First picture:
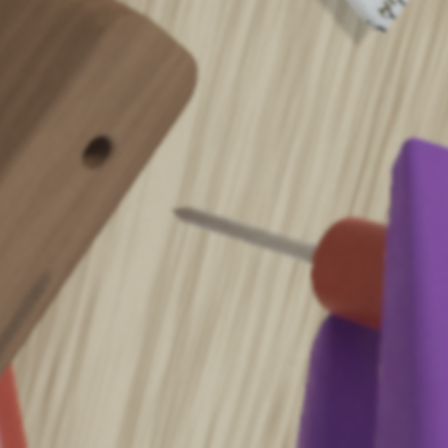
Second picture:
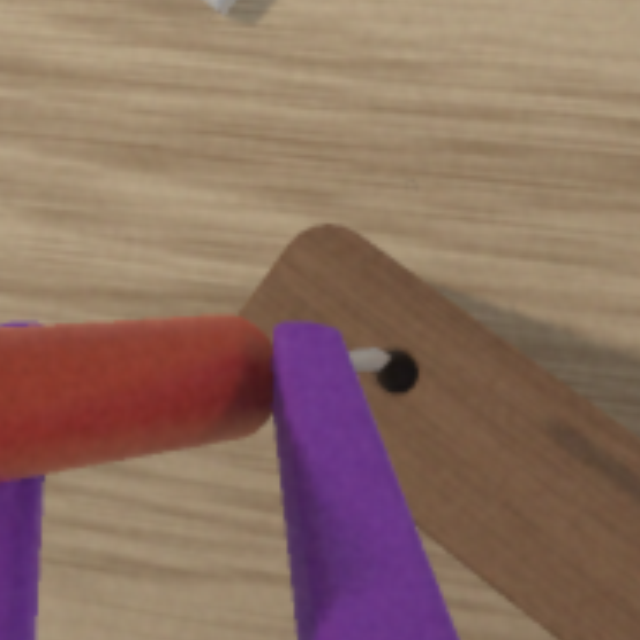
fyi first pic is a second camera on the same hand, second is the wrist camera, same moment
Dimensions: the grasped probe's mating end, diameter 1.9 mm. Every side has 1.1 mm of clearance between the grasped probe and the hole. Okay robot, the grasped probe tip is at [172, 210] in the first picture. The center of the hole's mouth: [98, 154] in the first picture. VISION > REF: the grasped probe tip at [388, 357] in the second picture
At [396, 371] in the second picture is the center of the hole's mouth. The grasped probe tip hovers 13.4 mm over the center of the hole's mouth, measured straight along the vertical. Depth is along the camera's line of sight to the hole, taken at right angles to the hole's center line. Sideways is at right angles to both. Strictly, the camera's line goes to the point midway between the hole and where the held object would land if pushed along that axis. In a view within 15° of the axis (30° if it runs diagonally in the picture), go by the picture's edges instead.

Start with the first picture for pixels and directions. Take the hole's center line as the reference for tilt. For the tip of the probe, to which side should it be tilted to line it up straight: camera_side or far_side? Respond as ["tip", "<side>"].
["tip", "camera_side"]
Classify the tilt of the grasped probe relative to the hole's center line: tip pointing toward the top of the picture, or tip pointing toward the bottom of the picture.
down
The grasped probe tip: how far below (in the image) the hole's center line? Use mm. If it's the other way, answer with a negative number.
+0.5
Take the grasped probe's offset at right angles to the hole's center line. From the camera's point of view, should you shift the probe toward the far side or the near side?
The near side
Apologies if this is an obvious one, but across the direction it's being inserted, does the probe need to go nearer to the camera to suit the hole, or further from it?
nearer
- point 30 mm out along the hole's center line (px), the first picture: [273, 273]
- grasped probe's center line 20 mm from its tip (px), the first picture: [282, 244]
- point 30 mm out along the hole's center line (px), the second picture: [353, 345]
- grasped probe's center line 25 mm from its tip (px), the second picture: [259, 372]
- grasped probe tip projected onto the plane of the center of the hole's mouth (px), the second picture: [405, 368]
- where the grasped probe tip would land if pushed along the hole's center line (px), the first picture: [99, 160]
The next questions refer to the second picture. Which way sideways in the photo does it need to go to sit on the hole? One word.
left
